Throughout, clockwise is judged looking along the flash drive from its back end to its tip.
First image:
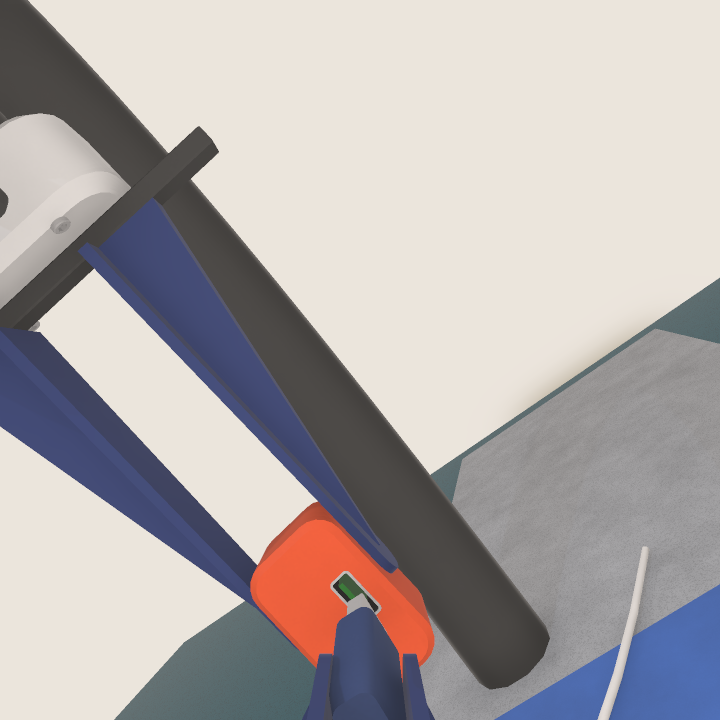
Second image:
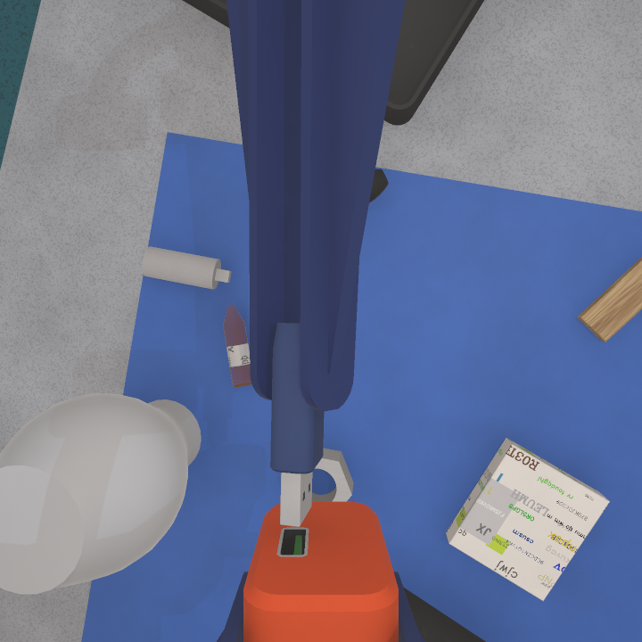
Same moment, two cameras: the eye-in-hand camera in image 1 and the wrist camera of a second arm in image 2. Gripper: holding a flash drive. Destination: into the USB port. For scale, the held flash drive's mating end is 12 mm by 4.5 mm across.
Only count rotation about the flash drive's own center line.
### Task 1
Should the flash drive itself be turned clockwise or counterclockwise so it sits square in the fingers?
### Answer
Clockwise
